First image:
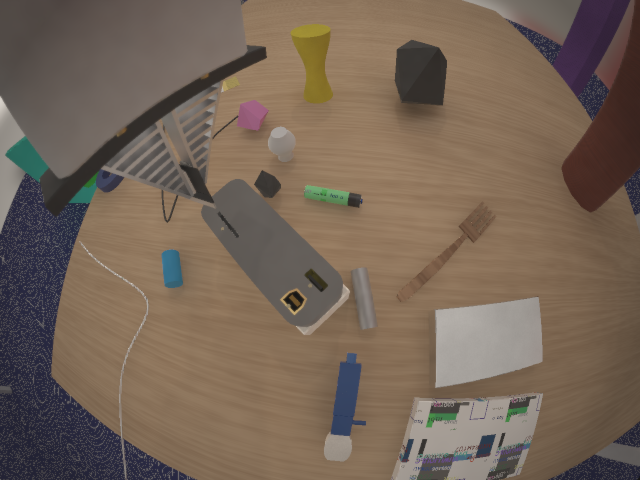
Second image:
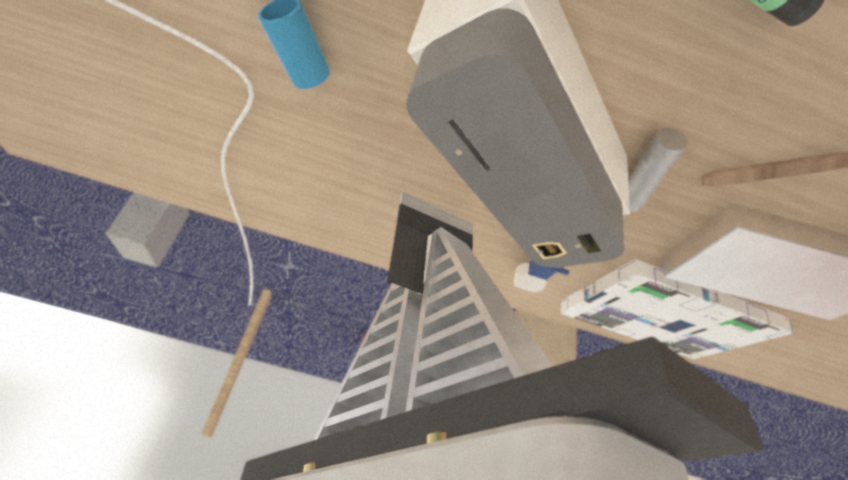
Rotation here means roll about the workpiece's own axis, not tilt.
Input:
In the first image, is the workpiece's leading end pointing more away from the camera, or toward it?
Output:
Away
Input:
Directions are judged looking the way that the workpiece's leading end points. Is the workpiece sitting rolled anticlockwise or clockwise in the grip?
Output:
Anticlockwise
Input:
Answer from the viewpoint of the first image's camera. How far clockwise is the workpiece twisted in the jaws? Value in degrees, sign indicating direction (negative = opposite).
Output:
-13
